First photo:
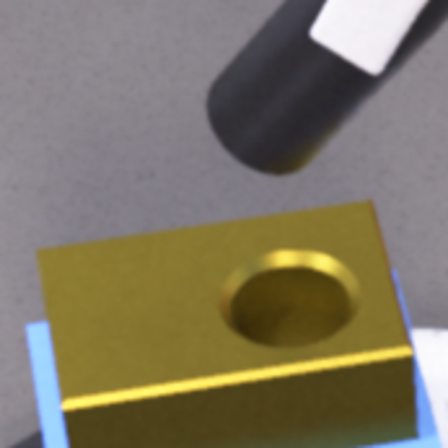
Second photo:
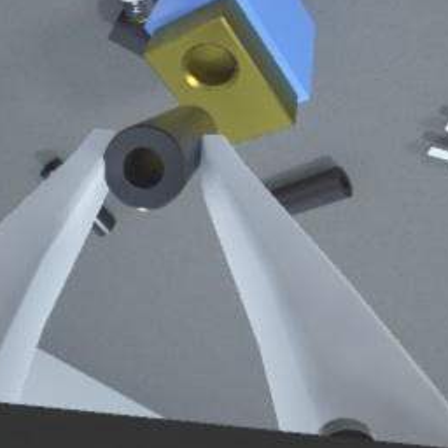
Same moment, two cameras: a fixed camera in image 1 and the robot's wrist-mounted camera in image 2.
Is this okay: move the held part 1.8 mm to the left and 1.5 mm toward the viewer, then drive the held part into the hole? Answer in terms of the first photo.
No. That move goes the wrong way. Swing the held part's tail end 29 deg to the left and 20 deg away from the viewer, pivoting on its leading end. Shift the held part 1.8 mm to the right and 1.5 mm toward the viewer. Then push it straight in.
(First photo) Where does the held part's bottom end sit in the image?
(263, 120)
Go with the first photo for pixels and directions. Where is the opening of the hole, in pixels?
(289, 298)
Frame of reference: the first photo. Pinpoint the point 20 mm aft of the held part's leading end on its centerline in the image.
(313, 65)
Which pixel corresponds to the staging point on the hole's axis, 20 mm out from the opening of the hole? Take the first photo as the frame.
(282, 220)
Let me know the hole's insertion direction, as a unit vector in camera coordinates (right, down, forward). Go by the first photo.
[-0.02, 0.70, 0.72]
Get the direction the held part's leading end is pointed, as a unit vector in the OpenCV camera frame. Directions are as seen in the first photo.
[-0.54, 0.41, 0.73]
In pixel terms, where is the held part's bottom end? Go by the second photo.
(188, 132)
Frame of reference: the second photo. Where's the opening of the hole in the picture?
(209, 68)
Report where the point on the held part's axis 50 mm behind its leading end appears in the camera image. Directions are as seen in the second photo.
(166, 150)
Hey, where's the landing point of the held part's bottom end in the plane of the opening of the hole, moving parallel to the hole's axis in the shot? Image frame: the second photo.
(208, 72)
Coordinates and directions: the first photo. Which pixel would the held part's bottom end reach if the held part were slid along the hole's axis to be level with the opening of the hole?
(280, 294)
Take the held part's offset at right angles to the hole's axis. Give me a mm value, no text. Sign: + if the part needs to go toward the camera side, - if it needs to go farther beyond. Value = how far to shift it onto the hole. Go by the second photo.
2.3
